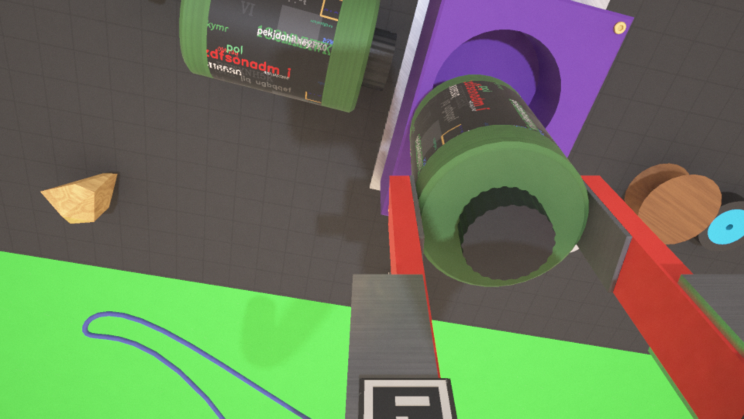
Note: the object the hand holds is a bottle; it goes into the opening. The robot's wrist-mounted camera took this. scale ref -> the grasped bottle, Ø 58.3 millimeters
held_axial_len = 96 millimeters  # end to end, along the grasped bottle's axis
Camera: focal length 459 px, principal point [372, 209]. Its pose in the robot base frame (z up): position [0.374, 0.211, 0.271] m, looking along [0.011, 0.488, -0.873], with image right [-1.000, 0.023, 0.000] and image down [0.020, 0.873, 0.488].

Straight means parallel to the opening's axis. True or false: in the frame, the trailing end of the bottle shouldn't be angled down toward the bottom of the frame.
True

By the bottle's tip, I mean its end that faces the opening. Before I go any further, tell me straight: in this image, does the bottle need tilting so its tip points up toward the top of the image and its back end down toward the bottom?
No

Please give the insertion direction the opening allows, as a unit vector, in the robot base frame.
[0.00, 0.00, -1.00]

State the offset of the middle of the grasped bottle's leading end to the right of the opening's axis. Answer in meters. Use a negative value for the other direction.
-0.0130

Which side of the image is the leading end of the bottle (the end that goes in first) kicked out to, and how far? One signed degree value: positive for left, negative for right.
-3°

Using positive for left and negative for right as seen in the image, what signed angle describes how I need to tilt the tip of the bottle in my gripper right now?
3°

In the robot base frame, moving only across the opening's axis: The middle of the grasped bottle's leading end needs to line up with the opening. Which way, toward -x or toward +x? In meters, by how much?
0.0133 m -x

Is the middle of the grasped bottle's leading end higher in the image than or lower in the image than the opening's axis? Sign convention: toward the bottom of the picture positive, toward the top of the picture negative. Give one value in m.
0.0153

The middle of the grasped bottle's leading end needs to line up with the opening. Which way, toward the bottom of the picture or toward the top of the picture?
up

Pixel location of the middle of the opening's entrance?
[495, 97]

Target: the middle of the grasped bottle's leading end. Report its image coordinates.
[468, 132]

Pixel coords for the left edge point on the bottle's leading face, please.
[413, 131]

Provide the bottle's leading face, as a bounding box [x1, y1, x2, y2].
[414, 78, 524, 181]

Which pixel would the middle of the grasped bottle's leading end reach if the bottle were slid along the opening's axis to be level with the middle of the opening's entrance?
[465, 127]
